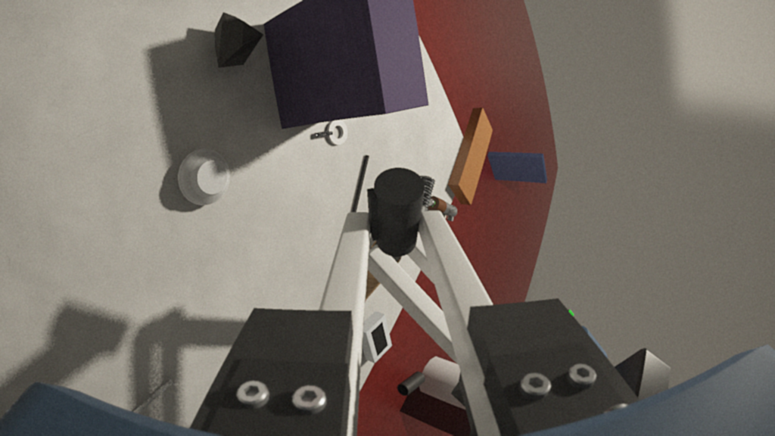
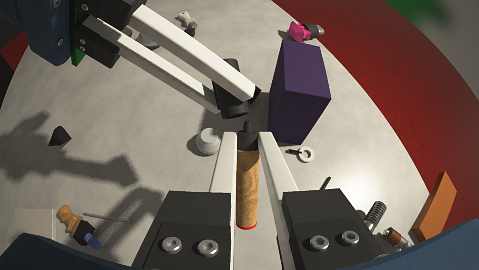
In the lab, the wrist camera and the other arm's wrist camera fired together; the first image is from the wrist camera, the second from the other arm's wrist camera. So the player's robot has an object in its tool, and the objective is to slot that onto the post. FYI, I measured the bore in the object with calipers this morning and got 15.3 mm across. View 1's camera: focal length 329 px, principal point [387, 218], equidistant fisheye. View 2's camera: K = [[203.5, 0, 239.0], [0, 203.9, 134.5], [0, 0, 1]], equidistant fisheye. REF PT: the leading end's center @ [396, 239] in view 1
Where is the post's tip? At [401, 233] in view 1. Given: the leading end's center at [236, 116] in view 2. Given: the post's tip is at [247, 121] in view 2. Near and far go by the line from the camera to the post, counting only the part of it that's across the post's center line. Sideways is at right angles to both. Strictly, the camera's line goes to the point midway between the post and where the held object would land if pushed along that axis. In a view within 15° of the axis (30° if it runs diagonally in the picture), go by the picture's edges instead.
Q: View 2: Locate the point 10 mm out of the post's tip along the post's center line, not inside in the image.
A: [247, 105]
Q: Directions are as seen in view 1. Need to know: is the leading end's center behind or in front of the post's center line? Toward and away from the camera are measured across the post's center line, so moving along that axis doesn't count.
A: in front
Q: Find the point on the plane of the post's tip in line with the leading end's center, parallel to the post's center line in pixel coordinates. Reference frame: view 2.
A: [236, 121]
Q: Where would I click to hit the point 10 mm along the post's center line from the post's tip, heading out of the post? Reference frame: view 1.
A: [409, 221]
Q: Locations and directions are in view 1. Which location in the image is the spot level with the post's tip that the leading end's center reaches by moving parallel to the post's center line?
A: [393, 243]
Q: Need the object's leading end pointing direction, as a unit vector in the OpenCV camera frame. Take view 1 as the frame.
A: [-0.01, 0.59, 0.81]
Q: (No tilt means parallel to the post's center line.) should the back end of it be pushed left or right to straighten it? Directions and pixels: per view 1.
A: right
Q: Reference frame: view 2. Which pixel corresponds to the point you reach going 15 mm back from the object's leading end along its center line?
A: [231, 93]
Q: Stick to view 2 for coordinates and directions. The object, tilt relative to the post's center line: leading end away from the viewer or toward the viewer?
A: toward
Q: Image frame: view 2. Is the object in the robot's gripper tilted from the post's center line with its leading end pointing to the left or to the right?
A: right
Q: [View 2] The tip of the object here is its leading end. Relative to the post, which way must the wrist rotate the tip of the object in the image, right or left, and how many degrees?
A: Left, 13 degrees
